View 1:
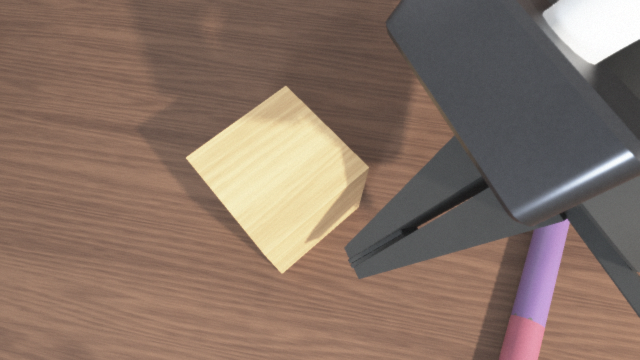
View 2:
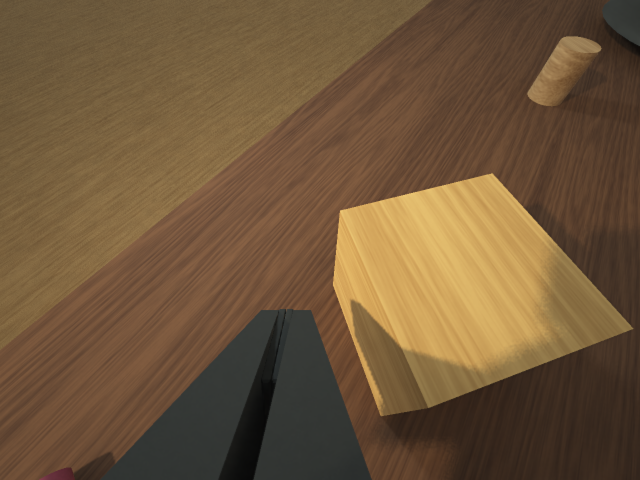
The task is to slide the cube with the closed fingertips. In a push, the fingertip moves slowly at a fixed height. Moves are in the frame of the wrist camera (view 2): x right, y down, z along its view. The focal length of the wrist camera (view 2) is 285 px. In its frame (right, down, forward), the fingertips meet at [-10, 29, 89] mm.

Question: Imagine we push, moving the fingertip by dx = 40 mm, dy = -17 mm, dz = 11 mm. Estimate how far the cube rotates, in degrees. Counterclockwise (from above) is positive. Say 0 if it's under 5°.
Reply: -10

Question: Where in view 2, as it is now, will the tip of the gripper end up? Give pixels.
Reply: [404, 273]
